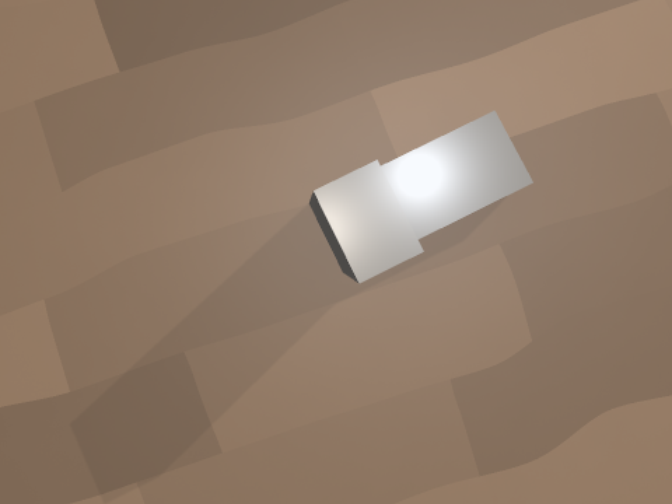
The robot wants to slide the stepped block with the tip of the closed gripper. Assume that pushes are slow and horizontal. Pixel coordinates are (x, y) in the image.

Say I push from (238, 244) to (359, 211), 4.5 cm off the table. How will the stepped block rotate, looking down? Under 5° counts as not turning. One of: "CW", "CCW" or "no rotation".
no rotation
